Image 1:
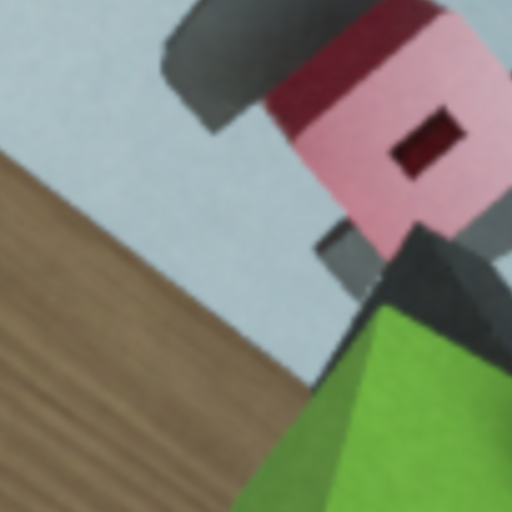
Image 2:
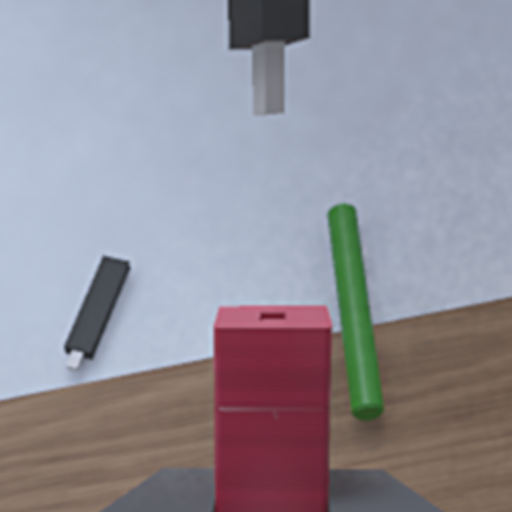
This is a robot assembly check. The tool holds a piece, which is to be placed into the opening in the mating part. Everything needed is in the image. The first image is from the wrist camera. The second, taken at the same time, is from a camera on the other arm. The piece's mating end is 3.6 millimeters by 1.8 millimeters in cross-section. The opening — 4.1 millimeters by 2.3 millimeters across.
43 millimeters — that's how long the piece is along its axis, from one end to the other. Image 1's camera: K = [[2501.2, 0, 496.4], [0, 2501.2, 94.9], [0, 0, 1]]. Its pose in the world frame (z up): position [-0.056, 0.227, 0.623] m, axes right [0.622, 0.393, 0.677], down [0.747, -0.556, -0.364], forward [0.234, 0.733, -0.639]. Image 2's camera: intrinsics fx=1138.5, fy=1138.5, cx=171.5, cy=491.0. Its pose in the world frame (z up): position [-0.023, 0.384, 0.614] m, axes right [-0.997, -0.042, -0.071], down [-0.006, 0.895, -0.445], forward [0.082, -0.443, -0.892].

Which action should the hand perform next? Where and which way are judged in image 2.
Twist the piece 19° clockwise, as seen from its back end. Move the piece 7 mm toward the viewer. Then slide it straight in.
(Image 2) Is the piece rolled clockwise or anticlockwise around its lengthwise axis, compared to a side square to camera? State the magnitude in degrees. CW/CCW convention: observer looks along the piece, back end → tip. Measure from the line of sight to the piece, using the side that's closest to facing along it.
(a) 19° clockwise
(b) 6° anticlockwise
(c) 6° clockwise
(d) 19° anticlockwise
d
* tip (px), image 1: (385,296)
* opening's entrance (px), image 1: (427,143)
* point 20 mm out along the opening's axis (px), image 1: (498,210)
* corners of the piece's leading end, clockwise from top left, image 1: (389,256), (420,274), (381,336), (350,319)
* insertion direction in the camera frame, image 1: [-0.20, -0.14, 0.97]
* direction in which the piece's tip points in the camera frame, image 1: [-0.18, -0.17, 0.97]
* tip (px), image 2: (268,114)
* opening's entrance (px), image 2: (272,315)
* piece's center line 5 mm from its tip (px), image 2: (268,54)
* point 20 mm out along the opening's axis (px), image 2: (274,73)
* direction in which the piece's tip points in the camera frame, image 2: [0.04, 0.96, 0.28]
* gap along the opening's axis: 17 mm
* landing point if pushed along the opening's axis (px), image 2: (267,303)
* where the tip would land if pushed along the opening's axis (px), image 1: (338,229)
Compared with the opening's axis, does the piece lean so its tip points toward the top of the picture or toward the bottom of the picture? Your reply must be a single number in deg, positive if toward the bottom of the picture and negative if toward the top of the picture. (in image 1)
-2
